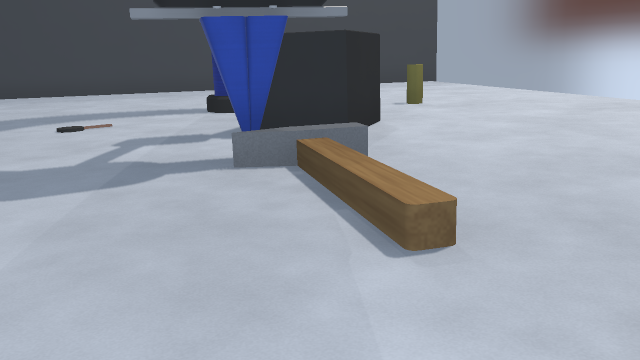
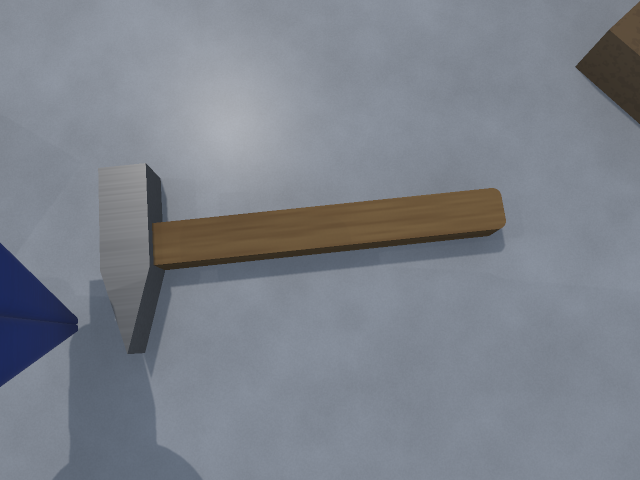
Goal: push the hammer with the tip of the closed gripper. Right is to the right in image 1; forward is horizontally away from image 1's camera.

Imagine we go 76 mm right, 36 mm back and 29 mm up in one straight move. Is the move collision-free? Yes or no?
No
